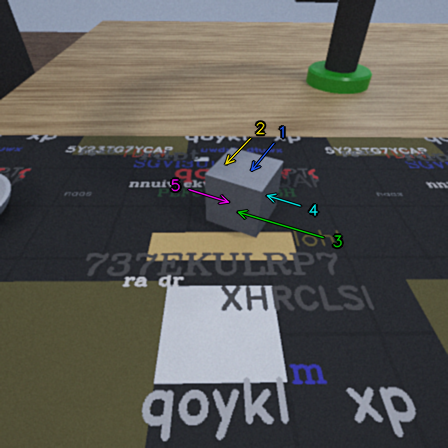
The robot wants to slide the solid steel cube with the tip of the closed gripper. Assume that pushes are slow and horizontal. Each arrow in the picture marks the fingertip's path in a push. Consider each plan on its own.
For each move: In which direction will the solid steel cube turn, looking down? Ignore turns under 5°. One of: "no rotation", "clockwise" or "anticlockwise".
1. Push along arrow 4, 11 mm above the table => anticlockwise
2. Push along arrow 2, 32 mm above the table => anticlockwise
